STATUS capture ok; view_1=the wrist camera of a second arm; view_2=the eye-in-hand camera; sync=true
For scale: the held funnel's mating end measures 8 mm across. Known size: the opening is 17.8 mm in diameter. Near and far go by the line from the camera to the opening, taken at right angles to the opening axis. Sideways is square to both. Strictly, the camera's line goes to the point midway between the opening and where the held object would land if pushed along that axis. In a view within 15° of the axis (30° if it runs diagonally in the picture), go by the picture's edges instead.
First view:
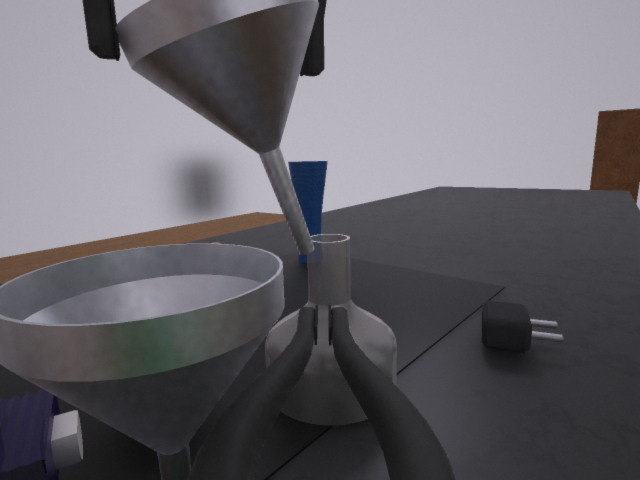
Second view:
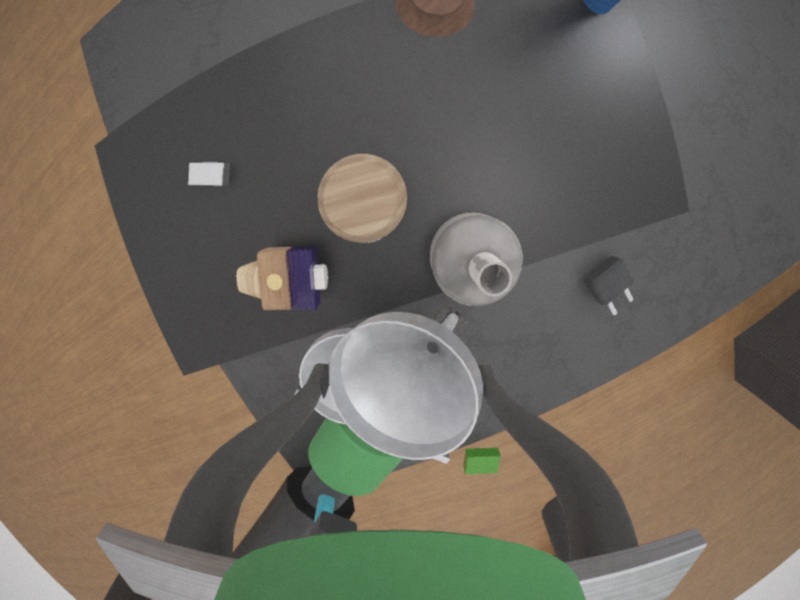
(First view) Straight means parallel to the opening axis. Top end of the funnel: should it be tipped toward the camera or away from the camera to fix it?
away
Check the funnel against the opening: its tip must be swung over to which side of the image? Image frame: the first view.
Left
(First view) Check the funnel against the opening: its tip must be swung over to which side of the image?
Left
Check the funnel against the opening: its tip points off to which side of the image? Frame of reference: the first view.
Right
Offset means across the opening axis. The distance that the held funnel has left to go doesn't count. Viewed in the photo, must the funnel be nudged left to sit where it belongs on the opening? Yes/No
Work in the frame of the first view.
No
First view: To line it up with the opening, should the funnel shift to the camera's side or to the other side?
the other side
